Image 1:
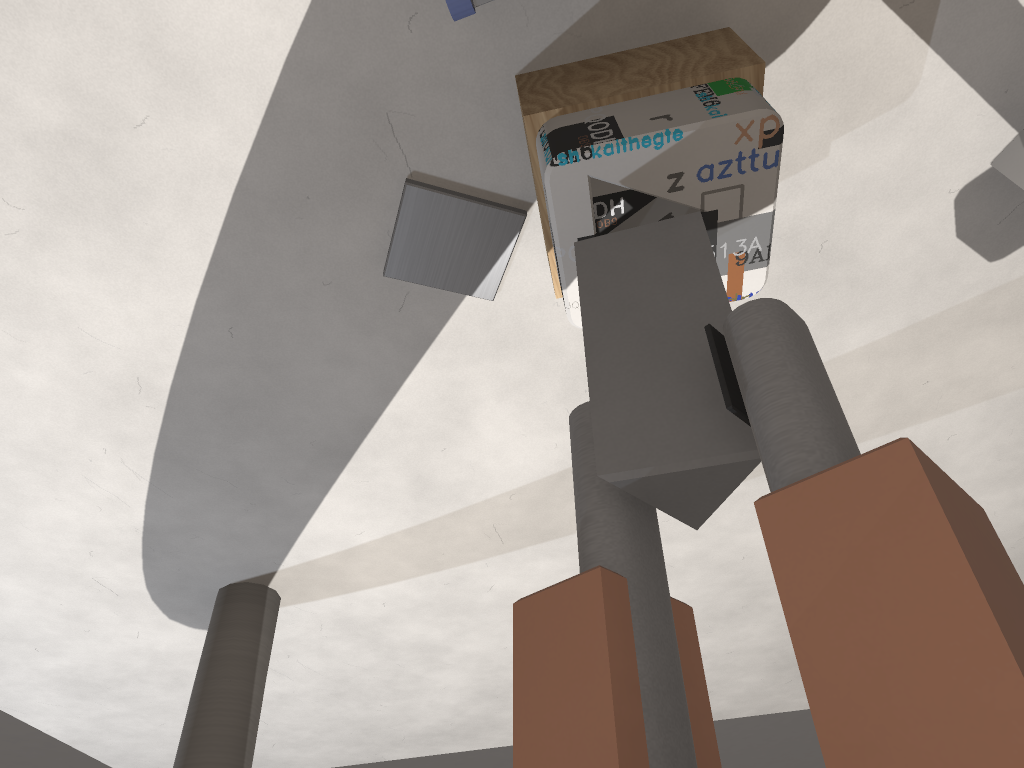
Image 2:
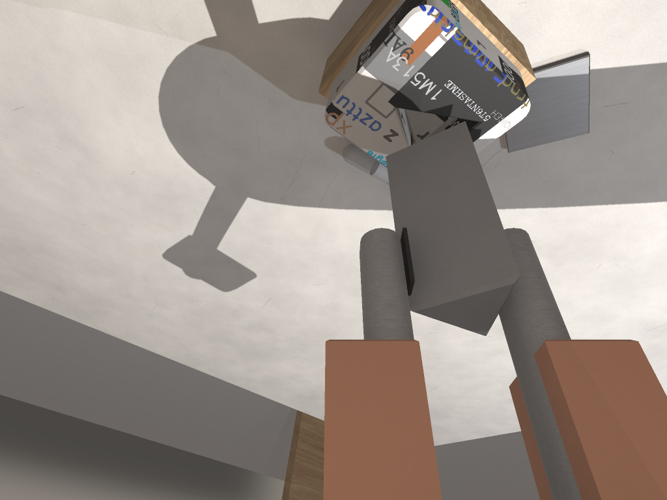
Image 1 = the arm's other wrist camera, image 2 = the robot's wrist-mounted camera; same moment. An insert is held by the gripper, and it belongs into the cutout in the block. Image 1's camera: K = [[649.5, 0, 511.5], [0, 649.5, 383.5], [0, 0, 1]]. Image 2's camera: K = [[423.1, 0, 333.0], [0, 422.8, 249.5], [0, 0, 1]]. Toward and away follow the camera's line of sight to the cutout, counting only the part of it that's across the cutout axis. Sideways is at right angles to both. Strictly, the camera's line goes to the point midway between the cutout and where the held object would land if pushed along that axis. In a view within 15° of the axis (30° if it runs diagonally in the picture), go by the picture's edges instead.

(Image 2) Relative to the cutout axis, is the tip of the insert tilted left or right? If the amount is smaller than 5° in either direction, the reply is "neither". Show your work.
Tip at (431, 154)
50 mm back along its center line: (454, 245)
If it were straight, that would be at (436, 245)
The difference has a component of 17.7 px right
At about 3.05 px/mm, that's 17.7 / 3.05 = 5.8 mm
Its tail end leans asin(5.8 / 50) = 7° that way, so its tip points left
Answer: Left
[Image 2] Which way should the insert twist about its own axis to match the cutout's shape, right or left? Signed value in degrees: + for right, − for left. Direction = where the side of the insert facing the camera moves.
37
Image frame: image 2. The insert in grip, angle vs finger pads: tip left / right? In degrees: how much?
0°
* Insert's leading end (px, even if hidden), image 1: (640, 252)
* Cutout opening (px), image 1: (631, 226)
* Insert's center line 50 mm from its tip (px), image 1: (669, 391)
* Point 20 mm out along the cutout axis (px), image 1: (646, 265)
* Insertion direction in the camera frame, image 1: [-0.08, -0.70, 0.71]
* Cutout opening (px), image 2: (430, 136)
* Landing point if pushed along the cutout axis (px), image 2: (431, 136)
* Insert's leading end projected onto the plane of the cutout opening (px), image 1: (631, 227)
